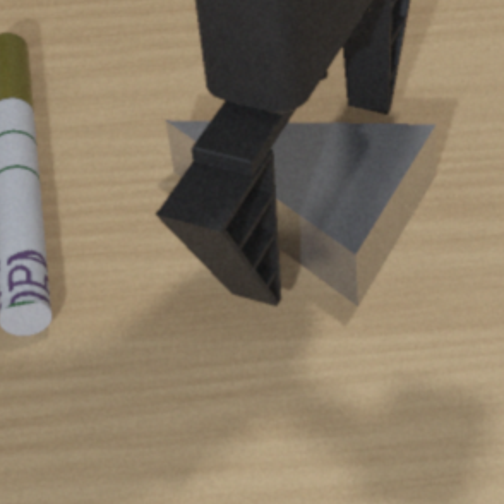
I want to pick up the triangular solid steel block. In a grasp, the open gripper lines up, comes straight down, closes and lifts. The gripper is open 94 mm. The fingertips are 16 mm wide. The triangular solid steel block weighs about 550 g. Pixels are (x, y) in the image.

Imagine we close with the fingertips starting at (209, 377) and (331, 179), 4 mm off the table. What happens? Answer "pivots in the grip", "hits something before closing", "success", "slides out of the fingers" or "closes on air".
hits something before closing
